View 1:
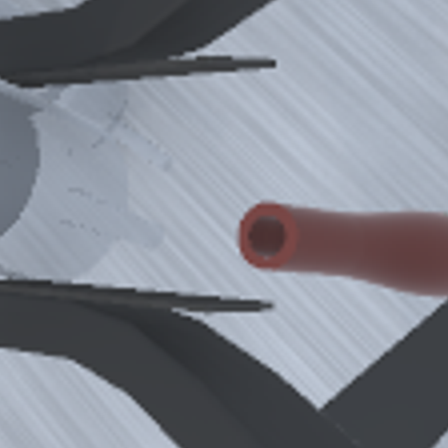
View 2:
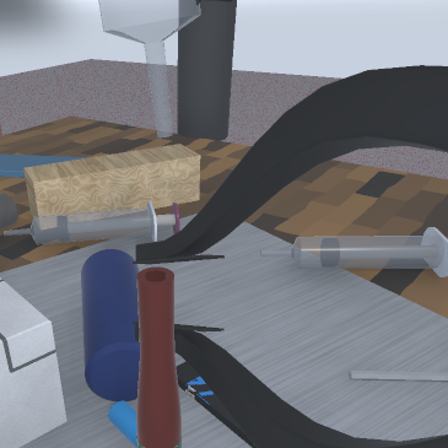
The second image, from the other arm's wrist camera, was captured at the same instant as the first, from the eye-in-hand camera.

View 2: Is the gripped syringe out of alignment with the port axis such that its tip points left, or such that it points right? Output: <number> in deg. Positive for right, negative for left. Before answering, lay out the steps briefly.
Tip at (165, 136)
20 mm back along its center line: (151, 20)
If it were straight, that would be at (164, 19)
The difference has a component of 12.8 px left
At about 5.7 px/mm, that's 12.8 / 5.7 = 2.2 mm
Its tail end leans asin(2.2 / 20) = 6° that way, so its tip points right
So: 6

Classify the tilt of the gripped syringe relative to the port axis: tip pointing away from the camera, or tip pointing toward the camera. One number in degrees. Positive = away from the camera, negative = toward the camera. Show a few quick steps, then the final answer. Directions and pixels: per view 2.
If it were straight, the gripped syringe would be seen about 75° from end-on
It's seen about 80° from end-on
Its tail end leans 80 - 75 = 5° away from the camera, so its tip points toward the camera
So: -5

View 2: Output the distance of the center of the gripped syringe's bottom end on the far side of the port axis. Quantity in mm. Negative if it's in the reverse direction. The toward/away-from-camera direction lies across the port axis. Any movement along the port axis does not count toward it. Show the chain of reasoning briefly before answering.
View 2: tip at (165, 136), port at (155, 275)
View 1: tip at (152, 236), port at (267, 236)
Let g be the gap along the axis, d the offset away from view 2's camera, and s the offset to the right in view 2
s ≈ 2.5 mm
In view 2 it looks 27.2 mm out along the axis: 0.87 g + 0.5 d - 0.01 s = 27.2
In view 1 it looks 12.1 mm out along the axis: 0.5 g - 0.81 d - 0.31 s = 12.1
Solving: g = 29.8 mm, d = 2.5 mm
So: 2.5

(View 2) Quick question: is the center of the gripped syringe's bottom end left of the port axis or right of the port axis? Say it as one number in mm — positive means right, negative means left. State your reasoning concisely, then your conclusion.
Tip at (165, 136), port at (155, 275)
Gap along the axis ≈ 29.8 mm
Pushed straight in, it lands at (166, 269)
Its miss has a component of 11.1 px right
Scale that way ≈ 4.46 px/mm
Offset = 11.1 / 4.46 = 2.5 mm
So: 2.5

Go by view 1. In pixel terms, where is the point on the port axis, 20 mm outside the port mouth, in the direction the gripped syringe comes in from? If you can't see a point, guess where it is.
(177, 226)

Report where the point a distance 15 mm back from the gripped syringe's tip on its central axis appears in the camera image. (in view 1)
(77, 208)

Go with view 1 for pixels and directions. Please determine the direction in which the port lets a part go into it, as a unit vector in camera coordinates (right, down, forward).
[0.64, 0.07, 0.77]

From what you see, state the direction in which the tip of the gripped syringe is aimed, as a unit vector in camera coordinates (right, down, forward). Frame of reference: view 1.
[0.58, 0.20, 0.79]

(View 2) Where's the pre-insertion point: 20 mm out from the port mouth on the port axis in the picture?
(153, 189)

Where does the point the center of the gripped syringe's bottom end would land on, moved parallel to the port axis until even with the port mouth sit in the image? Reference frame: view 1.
(290, 250)

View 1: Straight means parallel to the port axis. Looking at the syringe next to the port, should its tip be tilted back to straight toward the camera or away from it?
Its tip should be tilted back toward the camera.

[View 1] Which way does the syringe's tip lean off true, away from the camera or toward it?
Away

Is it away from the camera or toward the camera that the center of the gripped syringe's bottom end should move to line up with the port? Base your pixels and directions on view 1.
Away
